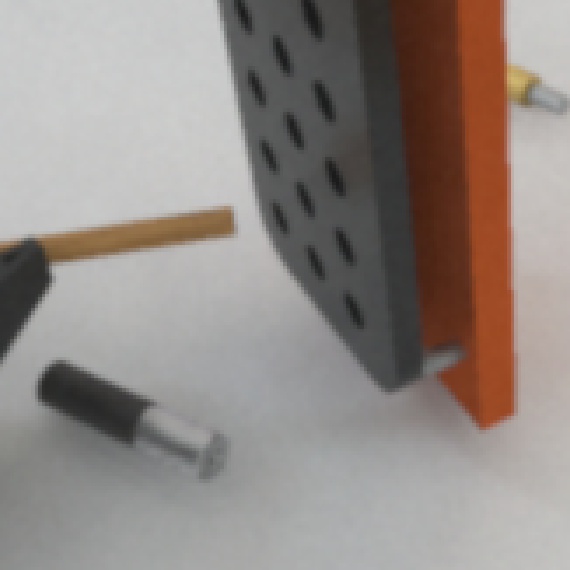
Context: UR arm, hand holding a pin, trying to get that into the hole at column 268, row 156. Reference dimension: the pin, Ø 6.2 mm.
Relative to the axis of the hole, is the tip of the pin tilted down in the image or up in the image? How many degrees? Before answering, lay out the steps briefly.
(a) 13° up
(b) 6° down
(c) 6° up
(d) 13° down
Tip at [233, 220]
30 mm back along its center line: [86, 243]
If it were straight, that would be at [95, 276]
The difference has a component of 33.1 px up in the image
At about 5.04 px/mm, that's 33.1 / 5.04 = 6.6 mm
Its back end leans asin(6.6 / 30) = 13° that way, so its tip points down in the image
Answer: d
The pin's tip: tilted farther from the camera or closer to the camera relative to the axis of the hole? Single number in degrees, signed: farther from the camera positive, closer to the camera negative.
-18
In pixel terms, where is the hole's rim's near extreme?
[273, 153]
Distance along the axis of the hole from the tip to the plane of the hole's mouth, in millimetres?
11.3 mm
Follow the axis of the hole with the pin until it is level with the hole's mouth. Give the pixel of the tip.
[283, 200]
